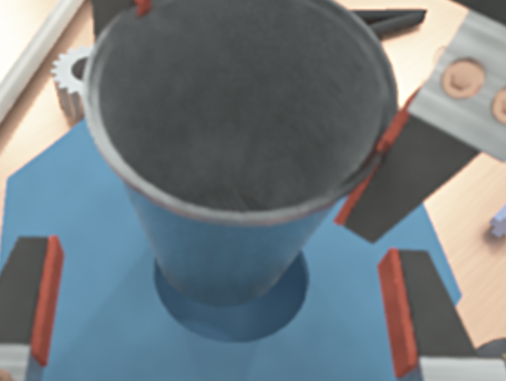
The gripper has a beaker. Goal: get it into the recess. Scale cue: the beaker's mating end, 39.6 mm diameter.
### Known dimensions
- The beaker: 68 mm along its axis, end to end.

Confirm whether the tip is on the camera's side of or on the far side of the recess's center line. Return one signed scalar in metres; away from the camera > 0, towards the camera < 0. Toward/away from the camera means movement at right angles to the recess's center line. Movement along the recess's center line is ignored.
0.0061

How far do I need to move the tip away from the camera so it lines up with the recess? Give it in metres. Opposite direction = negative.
-0.0061

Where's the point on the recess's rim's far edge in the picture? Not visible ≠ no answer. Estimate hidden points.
(240, 208)

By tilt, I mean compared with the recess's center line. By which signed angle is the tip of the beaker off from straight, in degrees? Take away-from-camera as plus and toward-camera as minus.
+7°

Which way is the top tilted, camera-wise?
Toward the camera.

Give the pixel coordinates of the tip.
(221, 245)

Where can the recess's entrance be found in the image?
(231, 270)

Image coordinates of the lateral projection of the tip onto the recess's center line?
(232, 264)

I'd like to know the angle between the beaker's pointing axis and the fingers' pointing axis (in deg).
25 degrees

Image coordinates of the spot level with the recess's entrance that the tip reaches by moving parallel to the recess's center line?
(220, 251)

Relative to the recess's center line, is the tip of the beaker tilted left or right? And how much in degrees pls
0 degrees

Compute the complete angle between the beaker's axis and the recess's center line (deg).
7 degrees
